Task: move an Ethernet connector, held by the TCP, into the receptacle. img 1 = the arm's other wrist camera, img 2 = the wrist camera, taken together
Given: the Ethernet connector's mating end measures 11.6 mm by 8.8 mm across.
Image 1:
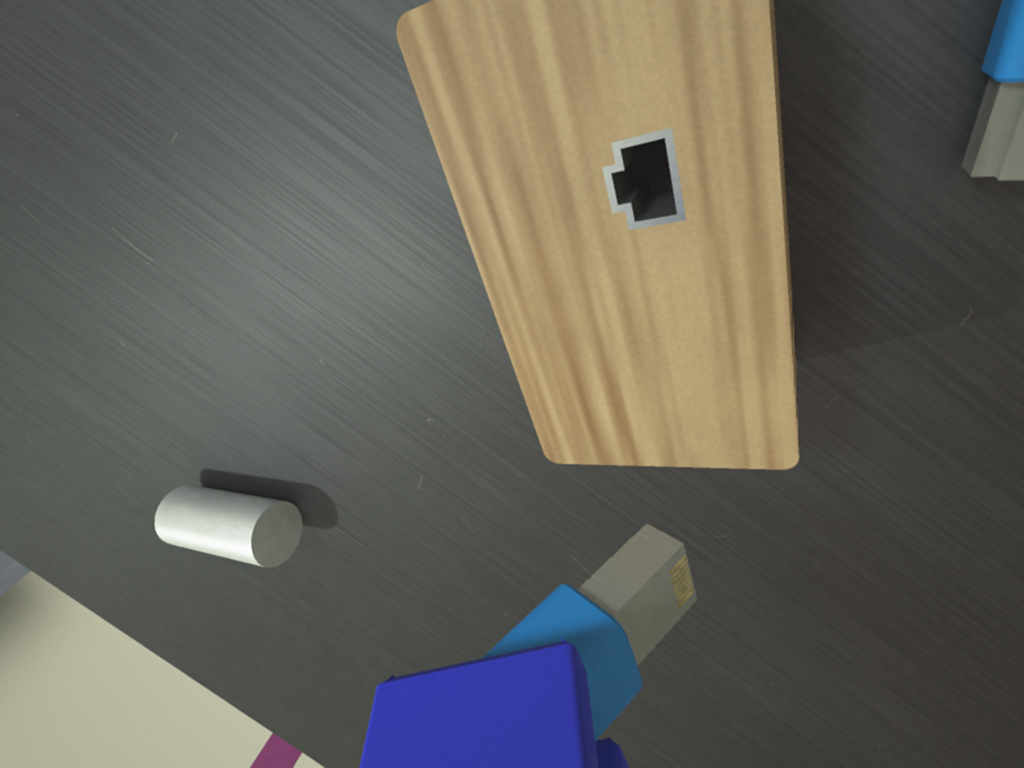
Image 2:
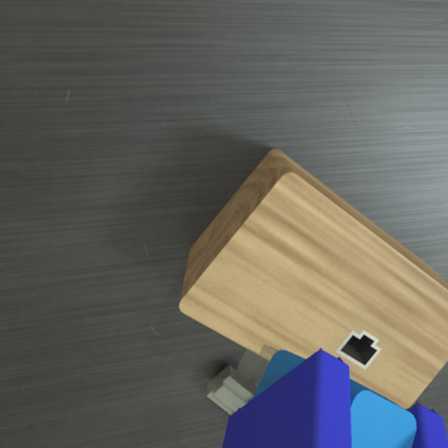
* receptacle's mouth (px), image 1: (649, 182)
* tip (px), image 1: (672, 560)
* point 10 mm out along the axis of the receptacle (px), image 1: (636, 202)
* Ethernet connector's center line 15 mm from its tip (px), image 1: (603, 632)
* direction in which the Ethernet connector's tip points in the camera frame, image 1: [0.75, -0.51, 0.43]
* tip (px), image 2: (260, 372)
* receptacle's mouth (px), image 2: (359, 350)
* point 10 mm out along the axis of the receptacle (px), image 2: (368, 370)
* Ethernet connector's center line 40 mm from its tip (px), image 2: (366, 436)
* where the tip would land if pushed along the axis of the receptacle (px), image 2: (250, 290)
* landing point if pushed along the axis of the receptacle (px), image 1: (700, 409)

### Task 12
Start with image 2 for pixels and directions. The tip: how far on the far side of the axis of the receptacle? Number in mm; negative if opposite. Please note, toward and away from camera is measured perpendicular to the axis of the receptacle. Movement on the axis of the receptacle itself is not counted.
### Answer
-36.1

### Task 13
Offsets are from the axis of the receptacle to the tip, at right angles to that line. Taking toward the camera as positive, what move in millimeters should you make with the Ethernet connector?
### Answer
-36.1 mm

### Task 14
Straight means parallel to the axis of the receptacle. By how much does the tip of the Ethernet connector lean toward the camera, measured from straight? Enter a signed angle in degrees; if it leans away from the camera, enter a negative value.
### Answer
-17°

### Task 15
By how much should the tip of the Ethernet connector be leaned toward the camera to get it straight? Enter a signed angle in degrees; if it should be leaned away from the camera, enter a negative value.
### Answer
17°

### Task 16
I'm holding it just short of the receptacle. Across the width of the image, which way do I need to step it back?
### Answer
To the right.

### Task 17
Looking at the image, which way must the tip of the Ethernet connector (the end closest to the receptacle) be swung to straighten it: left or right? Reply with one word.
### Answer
right

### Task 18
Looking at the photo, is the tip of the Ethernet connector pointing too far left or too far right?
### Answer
It's pointing too far left.

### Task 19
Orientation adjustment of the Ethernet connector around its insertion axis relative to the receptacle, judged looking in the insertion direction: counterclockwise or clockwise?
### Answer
clockwise

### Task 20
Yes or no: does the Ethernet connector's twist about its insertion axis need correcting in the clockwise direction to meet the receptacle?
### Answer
Yes

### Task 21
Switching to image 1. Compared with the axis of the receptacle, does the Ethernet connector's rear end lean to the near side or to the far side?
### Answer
far side

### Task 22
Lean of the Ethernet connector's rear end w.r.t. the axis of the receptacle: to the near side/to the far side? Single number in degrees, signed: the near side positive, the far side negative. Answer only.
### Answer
-12
